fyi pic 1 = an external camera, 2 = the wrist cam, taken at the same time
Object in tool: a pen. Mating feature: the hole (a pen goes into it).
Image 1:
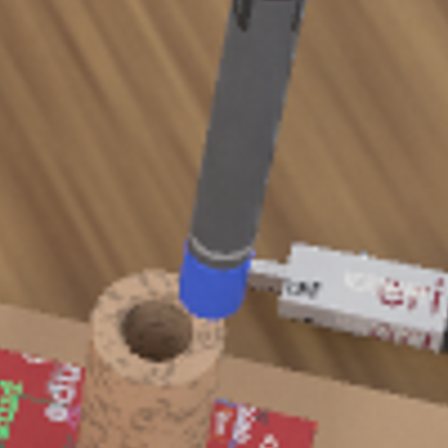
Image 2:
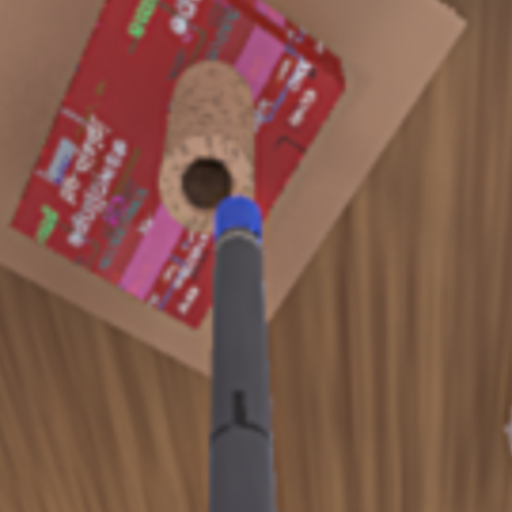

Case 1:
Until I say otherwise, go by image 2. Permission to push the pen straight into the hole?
Not yet. Move the pen 6 mm left and 2 mm closer to the camera. Then push it straight in.
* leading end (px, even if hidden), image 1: (210, 295)
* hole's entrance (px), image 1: (157, 327)
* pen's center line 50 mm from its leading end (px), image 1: (252, 81)
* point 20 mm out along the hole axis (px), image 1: (169, 246)
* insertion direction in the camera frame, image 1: [0.00, 0.49, 0.87]
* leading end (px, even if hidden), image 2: (237, 217)
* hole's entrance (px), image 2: (207, 186)
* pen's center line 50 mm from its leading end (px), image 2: (239, 360)
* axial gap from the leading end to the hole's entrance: 9 mm
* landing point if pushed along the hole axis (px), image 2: (238, 198)
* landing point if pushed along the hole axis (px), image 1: (204, 330)
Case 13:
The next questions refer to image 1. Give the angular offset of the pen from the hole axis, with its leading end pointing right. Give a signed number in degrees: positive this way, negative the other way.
-1
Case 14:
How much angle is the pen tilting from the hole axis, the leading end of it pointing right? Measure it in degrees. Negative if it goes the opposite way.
-1
